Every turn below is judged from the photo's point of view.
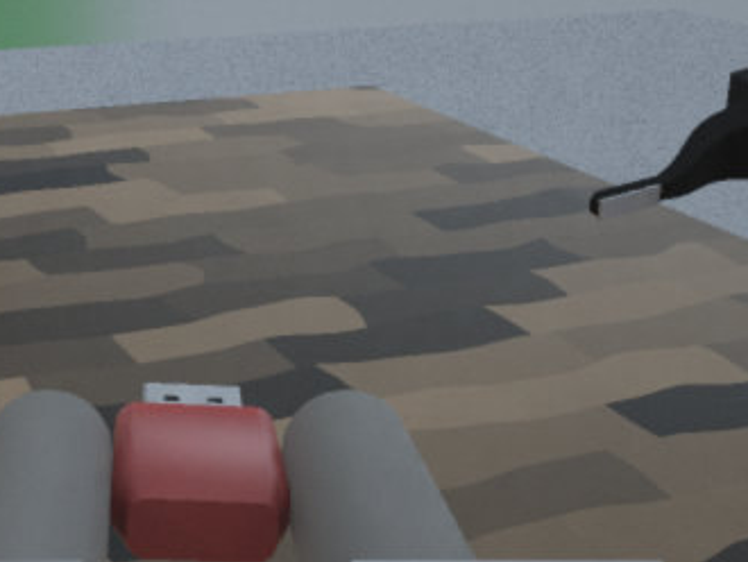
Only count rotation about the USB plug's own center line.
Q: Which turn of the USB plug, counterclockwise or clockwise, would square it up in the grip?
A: Counterclockwise
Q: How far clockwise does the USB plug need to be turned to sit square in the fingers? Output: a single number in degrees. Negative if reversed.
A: -3
